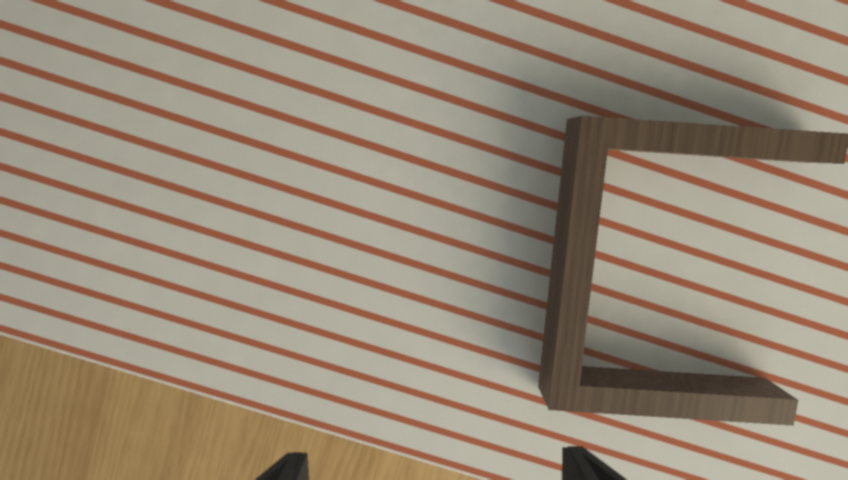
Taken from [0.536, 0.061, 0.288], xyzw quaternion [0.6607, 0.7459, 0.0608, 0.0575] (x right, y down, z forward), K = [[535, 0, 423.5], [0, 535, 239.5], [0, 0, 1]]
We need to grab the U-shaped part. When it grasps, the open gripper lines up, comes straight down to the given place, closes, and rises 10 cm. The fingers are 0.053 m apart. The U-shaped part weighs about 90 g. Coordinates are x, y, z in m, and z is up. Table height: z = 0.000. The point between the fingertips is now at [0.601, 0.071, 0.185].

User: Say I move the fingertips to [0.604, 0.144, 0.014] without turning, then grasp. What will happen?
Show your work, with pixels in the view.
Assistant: Open fingertips: [516, 300] and [617, 297]
Their height above the table: 0.014 m
Way in: clear.
The fingers overlap it by 0.013 m from their tips.
Width at the pads: 0.014 m
Once gripped, the pads press on it about 5° from head-on.
Weight: about 90 g
Center of mass: [645, 269], 0.042 m horizontally from the middle of where it's gripped
The pads can hold that.
Answer: It's held firmly, and lifts cleanly.

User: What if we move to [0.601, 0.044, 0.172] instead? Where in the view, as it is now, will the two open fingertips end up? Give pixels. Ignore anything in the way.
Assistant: [204, 426] and [431, 421]

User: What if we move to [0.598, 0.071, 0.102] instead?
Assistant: [360, 327] and [505, 323]
